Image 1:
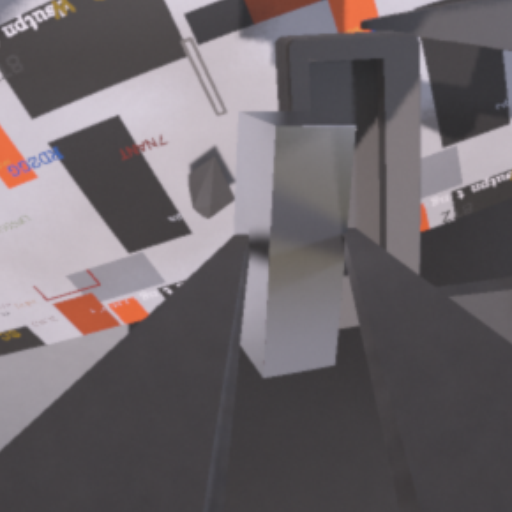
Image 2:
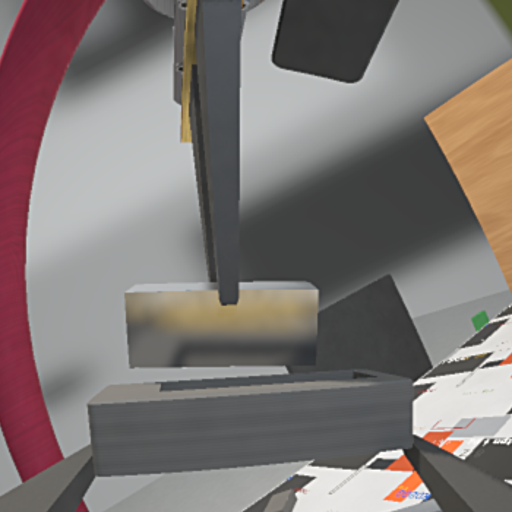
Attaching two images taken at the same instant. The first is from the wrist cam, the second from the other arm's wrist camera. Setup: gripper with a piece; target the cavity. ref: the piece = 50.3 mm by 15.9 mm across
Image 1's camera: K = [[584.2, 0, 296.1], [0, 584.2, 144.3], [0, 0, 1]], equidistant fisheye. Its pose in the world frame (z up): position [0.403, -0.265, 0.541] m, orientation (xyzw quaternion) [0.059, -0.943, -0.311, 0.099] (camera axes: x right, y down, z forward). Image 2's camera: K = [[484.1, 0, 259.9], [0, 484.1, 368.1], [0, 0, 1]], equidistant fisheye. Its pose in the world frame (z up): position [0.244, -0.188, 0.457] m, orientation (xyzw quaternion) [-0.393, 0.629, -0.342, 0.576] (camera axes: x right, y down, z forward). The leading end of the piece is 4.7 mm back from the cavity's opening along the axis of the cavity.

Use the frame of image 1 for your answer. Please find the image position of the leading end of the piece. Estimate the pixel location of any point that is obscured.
[268, 225]
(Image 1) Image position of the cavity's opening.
[350, 173]
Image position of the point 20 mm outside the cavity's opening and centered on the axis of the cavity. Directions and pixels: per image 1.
[379, 199]
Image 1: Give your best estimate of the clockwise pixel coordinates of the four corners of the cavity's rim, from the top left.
[308, 62], [383, 57], [386, 269], [318, 280]
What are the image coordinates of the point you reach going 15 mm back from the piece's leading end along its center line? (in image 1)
[296, 248]
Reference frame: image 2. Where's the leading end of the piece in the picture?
[222, 358]
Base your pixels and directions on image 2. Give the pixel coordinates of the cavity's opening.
[266, 380]
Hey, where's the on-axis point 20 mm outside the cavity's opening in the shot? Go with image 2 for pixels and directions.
[263, 298]
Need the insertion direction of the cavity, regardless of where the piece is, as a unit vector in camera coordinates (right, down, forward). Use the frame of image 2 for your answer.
[0.05, 1.00, 0.09]
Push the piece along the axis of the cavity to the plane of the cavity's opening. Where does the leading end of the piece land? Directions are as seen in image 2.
[223, 375]
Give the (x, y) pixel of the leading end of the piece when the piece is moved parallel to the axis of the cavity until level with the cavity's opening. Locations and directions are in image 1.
[265, 218]
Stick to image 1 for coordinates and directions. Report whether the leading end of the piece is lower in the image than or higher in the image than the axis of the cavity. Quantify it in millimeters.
9.6 mm lower
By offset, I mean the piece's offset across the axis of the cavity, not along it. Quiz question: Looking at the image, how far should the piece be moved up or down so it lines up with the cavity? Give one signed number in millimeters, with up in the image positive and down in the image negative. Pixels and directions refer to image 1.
+9.6 mm
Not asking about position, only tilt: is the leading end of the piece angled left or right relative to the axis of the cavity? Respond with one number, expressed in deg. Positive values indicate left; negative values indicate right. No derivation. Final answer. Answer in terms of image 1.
12.8
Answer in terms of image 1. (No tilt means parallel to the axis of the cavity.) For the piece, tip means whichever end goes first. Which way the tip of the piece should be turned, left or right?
It should be turned to the right.
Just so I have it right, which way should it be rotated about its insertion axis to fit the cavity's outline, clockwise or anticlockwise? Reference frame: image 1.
Anticlockwise
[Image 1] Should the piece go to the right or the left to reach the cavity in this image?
The right
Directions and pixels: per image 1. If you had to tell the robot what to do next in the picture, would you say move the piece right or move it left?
I'd say move it right.
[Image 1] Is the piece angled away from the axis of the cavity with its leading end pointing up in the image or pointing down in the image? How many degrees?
1.2° down
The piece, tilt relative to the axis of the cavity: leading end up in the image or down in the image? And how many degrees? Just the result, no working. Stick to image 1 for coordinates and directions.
1.2° down
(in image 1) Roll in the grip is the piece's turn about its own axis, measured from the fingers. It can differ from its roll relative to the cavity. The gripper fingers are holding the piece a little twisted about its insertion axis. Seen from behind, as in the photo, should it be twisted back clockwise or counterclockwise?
Counterclockwise
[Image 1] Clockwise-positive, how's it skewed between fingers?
+6.8°
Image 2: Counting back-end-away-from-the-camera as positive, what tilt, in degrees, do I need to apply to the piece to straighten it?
12.7 degrees
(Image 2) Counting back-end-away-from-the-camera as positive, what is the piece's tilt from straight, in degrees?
-12.7 degrees
